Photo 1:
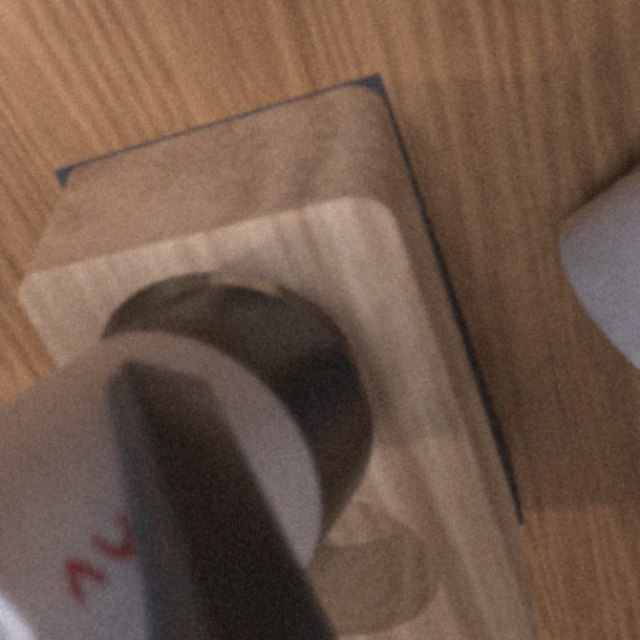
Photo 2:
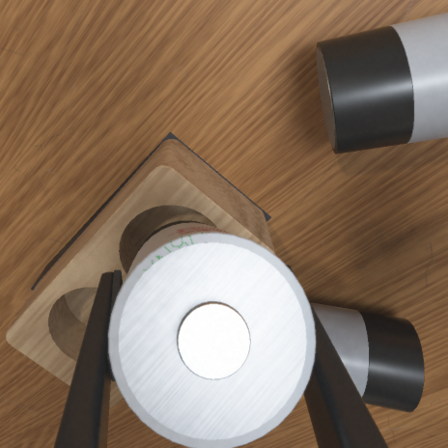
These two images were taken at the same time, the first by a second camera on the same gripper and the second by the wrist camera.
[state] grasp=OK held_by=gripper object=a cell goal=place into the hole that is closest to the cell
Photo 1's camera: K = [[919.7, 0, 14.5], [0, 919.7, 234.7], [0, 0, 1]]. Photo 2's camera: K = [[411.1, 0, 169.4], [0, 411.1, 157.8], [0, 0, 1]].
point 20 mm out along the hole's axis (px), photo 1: (207, 486)
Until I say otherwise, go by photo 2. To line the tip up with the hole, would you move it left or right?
left
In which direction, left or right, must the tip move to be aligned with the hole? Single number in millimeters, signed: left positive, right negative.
+5.2
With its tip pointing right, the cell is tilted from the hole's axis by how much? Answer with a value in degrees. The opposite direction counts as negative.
-4
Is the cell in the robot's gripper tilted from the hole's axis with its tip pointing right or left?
left
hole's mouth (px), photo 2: (172, 254)
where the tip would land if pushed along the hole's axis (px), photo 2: (187, 256)
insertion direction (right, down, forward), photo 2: [0.08, -0.32, 0.94]
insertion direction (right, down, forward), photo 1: [0.27, -0.57, 0.78]
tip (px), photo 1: (240, 408)
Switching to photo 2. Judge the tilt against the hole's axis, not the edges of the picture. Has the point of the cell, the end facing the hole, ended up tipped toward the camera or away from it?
Away from it
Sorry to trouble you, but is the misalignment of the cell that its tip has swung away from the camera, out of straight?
Yes
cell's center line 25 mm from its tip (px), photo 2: (193, 291)
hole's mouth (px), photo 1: (223, 374)
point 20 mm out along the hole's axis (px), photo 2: (166, 292)
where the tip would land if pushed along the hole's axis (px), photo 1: (246, 353)
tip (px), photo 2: (186, 275)
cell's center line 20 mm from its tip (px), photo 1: (167, 477)
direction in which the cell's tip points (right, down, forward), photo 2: [-0.03, 0.12, 0.99]
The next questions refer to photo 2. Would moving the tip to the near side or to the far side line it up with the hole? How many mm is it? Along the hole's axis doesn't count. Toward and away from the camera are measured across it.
near side, 0.2 mm
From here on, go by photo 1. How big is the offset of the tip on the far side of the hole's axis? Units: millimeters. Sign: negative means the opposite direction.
-4.4
